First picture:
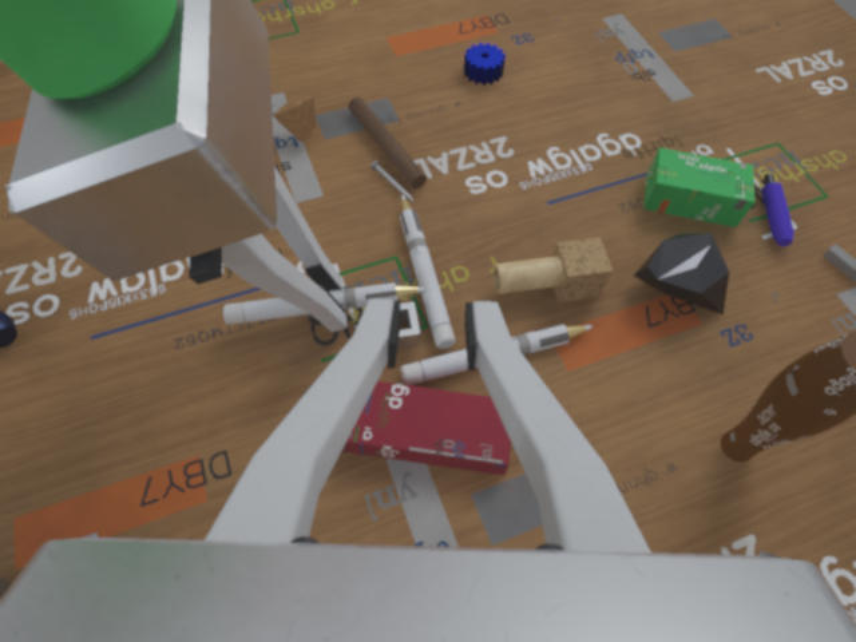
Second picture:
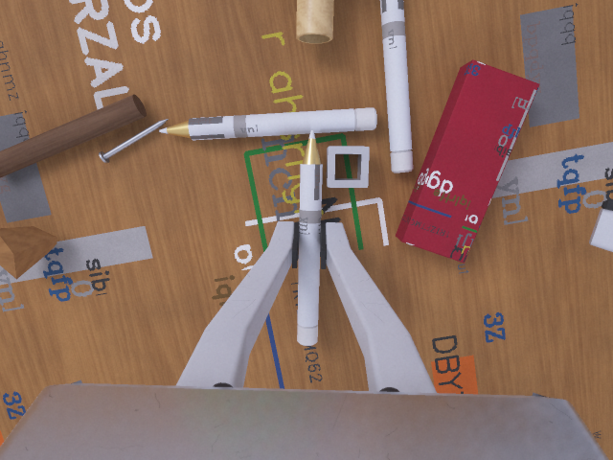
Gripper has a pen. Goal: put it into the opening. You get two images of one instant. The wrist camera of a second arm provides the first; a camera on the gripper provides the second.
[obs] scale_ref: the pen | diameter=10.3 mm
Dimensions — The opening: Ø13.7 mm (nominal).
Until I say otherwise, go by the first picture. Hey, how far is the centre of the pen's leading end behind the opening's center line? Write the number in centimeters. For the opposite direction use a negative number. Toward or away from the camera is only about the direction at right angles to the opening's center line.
0.05
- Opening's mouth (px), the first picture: [496, 279]
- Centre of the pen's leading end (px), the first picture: [424, 288]
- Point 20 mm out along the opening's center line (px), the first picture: [460, 283]
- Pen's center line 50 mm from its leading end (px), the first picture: [330, 301]
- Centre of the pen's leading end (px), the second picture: [312, 130]
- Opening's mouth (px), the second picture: [314, 38]
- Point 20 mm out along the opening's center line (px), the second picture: [313, 86]
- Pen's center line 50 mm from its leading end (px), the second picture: [309, 237]
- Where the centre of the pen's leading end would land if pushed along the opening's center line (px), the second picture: [314, 39]
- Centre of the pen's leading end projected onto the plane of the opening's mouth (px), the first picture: [496, 279]
